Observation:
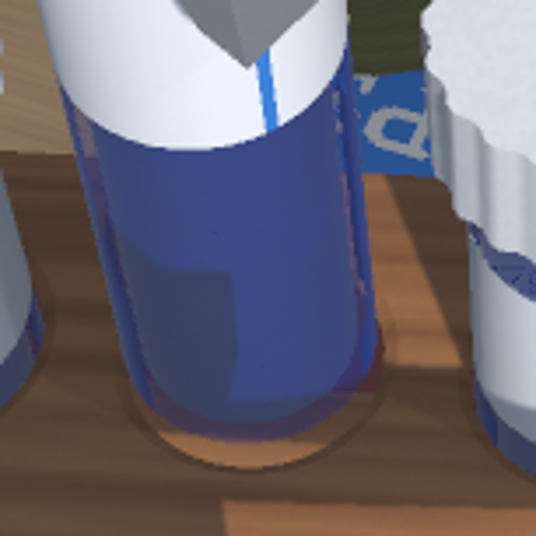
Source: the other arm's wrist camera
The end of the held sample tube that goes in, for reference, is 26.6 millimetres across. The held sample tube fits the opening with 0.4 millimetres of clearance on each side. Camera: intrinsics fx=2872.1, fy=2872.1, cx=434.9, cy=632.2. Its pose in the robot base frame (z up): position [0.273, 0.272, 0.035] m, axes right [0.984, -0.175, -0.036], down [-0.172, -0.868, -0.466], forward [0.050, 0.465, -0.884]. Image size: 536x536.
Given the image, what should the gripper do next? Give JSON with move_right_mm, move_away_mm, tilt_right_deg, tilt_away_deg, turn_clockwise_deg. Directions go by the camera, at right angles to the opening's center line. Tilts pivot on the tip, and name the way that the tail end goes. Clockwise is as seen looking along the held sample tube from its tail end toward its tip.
{"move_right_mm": 0.2, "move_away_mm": 0.2, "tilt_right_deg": 0, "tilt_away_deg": 0, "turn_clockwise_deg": 0}
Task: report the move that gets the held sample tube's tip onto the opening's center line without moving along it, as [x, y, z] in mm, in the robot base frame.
[0.2, 0.2, 0.0]
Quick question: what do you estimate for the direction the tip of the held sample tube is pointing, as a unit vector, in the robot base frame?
[0.00, 0.00, -1.00]
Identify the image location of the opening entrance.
(254, 351)
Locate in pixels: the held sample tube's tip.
(251, 340)
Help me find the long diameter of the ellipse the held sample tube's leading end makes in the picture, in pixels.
228 px
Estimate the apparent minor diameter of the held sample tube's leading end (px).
189 px
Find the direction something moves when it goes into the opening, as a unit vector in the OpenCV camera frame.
[0.04, 0.47, 0.88]
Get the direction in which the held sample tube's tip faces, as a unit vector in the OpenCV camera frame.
[0.04, 0.47, 0.88]
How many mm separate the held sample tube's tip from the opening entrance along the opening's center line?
2 mm
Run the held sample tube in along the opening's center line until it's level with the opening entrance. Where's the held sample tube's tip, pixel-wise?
(253, 353)
